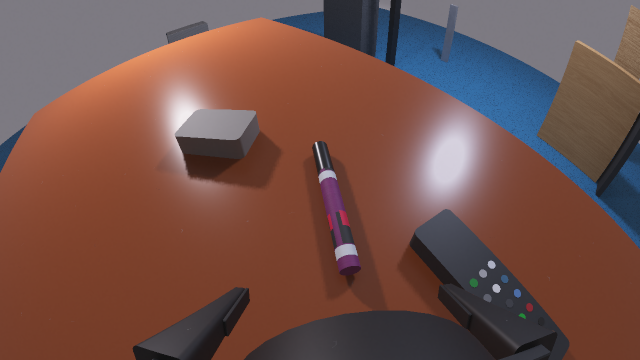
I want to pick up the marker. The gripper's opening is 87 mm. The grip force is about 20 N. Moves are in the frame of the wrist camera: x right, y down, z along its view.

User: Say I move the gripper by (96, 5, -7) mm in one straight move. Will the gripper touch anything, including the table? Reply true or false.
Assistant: false

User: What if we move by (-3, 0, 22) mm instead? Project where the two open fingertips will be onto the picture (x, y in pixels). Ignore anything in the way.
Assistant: (254, 277) and (417, 276)

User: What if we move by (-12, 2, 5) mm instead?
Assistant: (229, 291) and (411, 293)

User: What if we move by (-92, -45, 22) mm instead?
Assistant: (119, 191) and (245, 193)

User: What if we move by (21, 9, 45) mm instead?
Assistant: (302, 280) and (438, 274)
